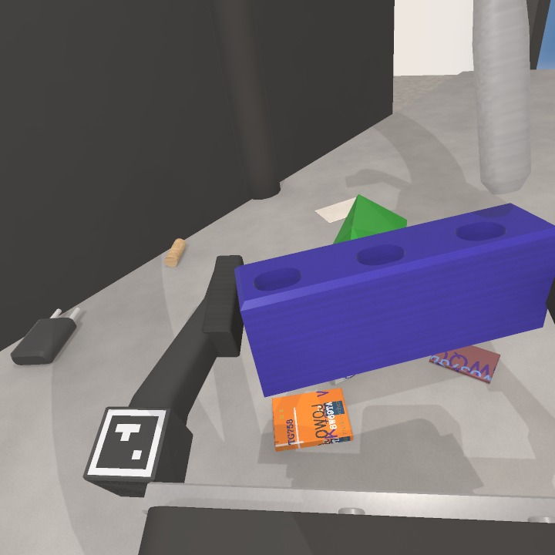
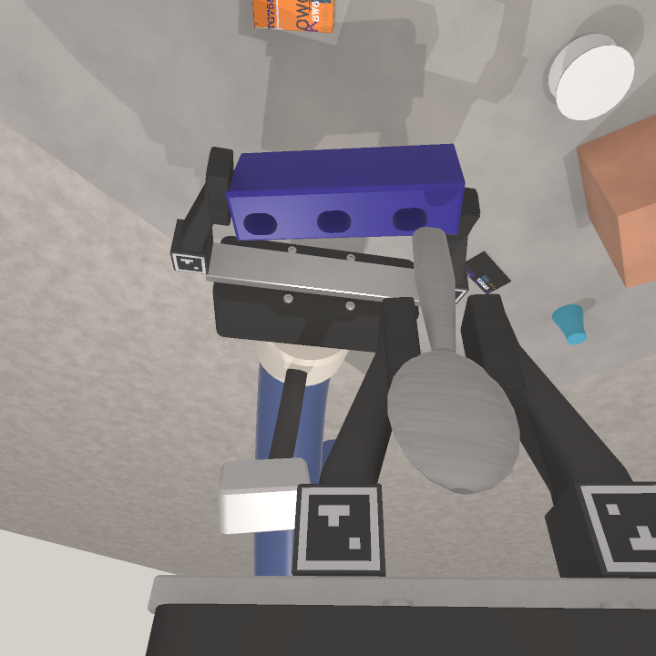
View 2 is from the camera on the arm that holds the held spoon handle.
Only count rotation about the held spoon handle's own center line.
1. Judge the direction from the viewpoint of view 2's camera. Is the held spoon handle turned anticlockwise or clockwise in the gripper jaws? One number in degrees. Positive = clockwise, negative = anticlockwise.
7

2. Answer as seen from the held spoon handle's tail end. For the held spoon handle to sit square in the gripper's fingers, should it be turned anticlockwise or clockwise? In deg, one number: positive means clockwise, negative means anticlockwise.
-7

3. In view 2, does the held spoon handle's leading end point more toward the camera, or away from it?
away

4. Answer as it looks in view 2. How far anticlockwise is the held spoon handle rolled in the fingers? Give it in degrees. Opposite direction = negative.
-7
